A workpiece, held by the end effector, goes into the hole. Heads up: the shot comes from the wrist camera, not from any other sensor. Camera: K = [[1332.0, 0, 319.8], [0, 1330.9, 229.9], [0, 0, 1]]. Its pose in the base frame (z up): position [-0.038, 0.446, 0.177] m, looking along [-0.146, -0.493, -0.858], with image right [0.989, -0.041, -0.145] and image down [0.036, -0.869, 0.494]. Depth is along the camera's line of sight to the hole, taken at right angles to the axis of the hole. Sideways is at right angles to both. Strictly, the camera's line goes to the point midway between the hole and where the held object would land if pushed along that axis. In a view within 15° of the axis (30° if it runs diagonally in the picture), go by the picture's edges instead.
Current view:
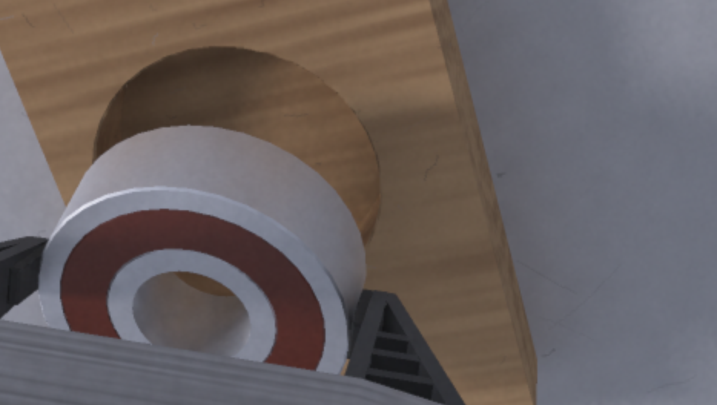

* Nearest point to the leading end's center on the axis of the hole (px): [215, 229]

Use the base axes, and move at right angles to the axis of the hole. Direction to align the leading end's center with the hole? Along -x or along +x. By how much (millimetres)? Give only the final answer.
0.2 mm +x

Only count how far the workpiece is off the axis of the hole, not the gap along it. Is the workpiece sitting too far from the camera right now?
Yes

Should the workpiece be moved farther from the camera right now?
No

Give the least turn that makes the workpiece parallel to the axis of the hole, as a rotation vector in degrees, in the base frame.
[-8, 2, 0]
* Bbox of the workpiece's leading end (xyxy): [71, 125, 365, 363]
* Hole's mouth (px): [235, 184]
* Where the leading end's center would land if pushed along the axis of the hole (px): [236, 205]
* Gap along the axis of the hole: 13.0 mm
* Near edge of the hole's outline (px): [287, 62]
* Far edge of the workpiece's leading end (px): [174, 349]

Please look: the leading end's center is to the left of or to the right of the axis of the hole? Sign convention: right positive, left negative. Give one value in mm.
1.3

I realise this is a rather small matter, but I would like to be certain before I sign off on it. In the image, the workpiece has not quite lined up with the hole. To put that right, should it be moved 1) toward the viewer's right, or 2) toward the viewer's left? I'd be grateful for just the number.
2
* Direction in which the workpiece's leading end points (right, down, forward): [0.18, -0.61, 0.77]

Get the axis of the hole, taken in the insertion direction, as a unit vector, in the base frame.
[0.00, 0.00, -1.00]

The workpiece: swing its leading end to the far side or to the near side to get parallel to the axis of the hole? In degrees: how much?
8 degrees to the far side

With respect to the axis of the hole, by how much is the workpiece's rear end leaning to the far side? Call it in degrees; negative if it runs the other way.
8
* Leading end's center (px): [216, 252]
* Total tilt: 8 degrees
